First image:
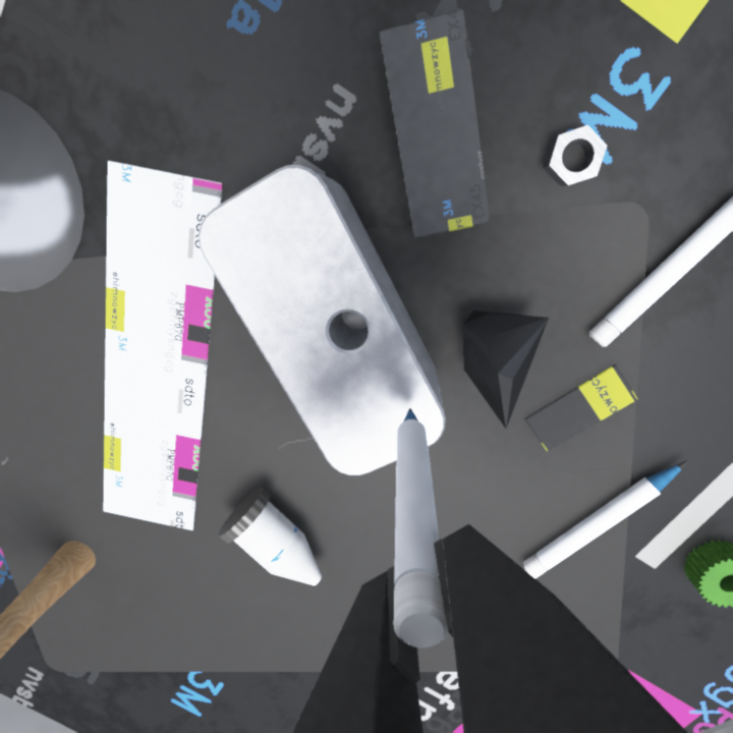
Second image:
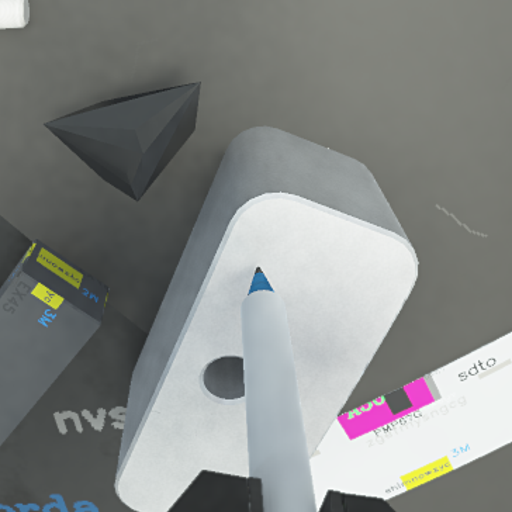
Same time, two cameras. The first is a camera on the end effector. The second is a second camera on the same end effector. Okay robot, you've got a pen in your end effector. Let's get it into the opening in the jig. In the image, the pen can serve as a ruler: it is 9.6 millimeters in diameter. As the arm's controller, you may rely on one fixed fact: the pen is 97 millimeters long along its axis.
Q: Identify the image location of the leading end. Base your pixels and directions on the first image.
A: (410, 409)
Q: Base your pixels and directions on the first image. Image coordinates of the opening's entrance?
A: (348, 331)
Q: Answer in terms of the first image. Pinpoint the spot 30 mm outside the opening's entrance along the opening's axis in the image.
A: (336, 355)
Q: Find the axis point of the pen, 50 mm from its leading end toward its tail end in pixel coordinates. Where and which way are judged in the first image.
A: (414, 483)
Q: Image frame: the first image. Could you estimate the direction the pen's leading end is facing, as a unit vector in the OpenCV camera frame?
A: [0.07, -0.31, 0.95]
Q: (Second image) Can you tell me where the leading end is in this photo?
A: (258, 268)
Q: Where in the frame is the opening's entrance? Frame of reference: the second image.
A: (230, 380)
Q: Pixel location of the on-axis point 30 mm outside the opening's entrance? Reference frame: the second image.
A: (232, 456)
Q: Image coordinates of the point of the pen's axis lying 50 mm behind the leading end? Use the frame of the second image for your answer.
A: (272, 395)
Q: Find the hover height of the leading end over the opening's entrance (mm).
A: 3 mm
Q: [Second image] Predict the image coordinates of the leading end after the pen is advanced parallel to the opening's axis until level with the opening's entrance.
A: (257, 261)
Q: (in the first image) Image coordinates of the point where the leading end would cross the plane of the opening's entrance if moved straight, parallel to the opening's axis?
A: (410, 405)
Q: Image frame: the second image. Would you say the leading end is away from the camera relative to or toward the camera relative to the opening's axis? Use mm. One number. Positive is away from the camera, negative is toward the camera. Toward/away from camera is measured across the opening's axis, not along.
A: -35
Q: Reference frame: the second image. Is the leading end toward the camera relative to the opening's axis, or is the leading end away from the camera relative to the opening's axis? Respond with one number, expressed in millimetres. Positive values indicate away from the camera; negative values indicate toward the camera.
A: -35
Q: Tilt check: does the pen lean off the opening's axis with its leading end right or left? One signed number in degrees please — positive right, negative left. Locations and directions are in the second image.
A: 0
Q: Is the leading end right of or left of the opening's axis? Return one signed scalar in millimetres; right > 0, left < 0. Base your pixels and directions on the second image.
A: 9
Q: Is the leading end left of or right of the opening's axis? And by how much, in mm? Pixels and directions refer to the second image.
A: Right, 9 mm
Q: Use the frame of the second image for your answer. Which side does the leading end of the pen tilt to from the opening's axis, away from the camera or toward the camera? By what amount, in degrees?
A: Away, 1°
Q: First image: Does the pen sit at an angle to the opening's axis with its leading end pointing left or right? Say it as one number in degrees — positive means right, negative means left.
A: -1
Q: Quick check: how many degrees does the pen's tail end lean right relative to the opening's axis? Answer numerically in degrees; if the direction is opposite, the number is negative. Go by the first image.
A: 1
